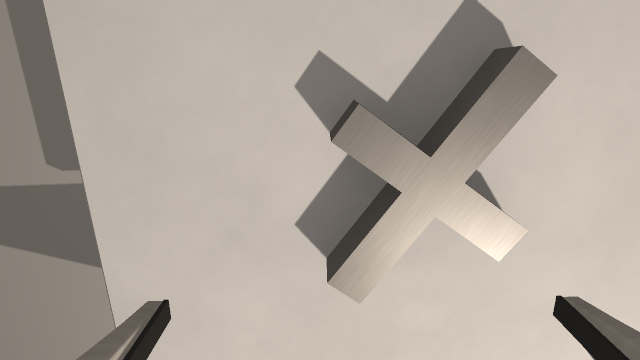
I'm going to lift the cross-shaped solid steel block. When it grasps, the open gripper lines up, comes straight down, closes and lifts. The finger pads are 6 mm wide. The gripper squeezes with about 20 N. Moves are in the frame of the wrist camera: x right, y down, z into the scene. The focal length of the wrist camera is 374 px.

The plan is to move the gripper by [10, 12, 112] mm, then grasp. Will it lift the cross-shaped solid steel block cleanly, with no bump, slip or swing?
No.

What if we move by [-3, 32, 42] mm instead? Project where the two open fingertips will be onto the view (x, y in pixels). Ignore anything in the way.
[208, 357] and [474, 354]
